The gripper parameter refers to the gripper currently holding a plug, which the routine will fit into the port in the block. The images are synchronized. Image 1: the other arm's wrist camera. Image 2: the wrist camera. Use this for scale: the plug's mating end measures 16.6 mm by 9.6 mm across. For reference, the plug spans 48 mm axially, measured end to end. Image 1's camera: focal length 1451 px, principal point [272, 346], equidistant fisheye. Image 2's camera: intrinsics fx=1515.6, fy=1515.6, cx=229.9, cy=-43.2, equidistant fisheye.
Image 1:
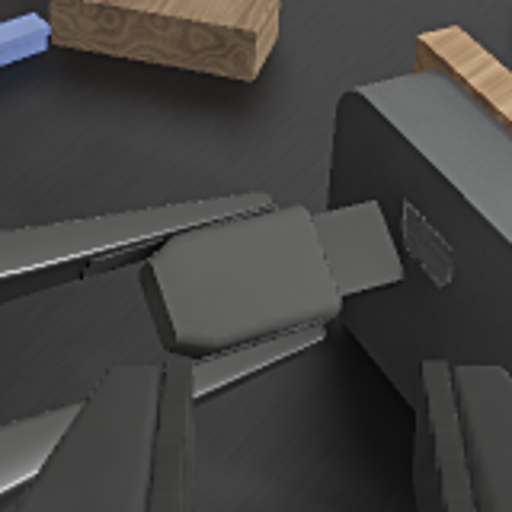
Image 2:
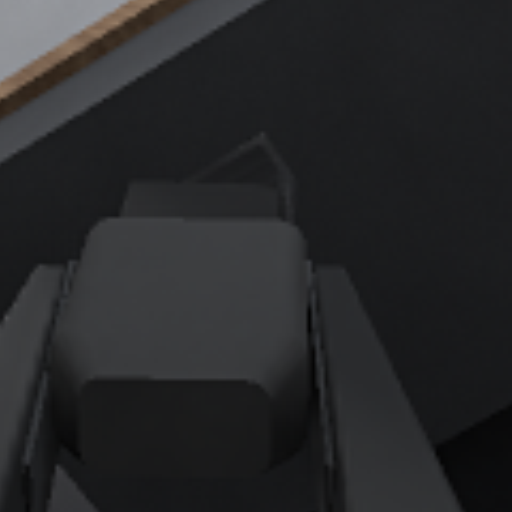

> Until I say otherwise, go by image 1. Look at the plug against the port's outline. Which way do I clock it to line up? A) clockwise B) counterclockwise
B

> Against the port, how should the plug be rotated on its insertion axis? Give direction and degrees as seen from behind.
Anticlockwise 33°

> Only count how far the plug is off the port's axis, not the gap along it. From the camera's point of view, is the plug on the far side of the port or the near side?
The near side

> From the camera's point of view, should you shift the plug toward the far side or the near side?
The far side

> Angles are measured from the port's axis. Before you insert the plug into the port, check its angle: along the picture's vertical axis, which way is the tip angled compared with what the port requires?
Down

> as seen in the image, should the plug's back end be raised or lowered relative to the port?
it should be lowered.

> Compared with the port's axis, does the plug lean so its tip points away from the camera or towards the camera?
Away
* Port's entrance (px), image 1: [426, 247]
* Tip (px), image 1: [382, 246]
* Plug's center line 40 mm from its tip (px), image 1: [198, 295]
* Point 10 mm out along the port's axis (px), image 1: [384, 260]
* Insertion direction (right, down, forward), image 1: [0.88, -0.30, 0.37]
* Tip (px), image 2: [204, 221]
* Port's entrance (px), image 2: [223, 210]
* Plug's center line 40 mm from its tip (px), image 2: [181, 383]
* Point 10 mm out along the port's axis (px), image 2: [223, 244]
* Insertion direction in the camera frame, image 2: [0.00, -0.23, 0.97]
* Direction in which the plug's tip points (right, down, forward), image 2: [0.03, -0.20, 0.98]
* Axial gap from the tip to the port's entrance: 11.0 mm
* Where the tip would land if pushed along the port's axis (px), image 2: [205, 185]
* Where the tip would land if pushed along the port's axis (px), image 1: [428, 232]

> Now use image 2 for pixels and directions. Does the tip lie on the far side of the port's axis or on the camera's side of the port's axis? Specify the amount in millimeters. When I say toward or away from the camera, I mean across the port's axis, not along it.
Camera's side, 3.2 mm
